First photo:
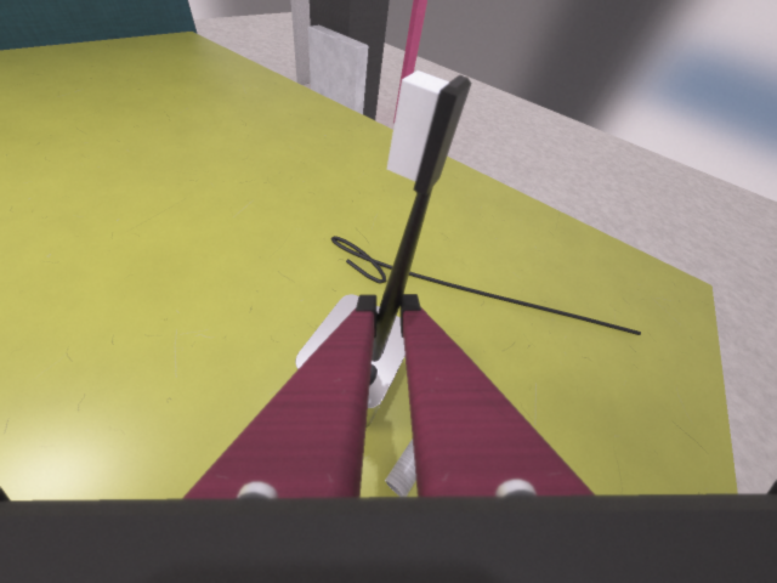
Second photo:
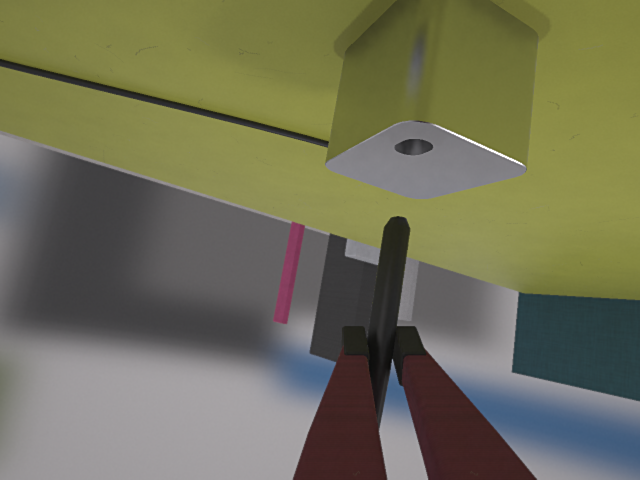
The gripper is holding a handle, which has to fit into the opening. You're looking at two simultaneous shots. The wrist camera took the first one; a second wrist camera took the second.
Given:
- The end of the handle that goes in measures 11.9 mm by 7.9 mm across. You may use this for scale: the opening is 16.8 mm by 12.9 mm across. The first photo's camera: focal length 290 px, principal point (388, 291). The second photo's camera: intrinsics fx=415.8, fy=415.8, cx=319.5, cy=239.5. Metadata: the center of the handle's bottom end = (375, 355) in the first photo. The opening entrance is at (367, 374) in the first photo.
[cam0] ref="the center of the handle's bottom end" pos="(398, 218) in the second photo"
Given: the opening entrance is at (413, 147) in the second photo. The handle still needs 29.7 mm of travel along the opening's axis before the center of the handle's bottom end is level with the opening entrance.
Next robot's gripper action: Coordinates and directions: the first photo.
It's lined up and straight, so push it straight in.
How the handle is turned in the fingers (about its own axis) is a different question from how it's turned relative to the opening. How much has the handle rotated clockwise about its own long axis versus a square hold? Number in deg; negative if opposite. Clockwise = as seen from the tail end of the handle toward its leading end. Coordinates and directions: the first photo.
27
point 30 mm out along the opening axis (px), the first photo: (372, 356)
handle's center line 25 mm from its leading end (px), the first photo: (381, 335)
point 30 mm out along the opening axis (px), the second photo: (403, 219)
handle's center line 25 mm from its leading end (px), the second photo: (389, 281)
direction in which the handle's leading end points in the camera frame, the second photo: [0.17, -0.97, 0.18]
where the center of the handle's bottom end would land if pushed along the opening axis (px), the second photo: (408, 147)
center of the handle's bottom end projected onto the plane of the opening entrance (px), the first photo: (369, 373)
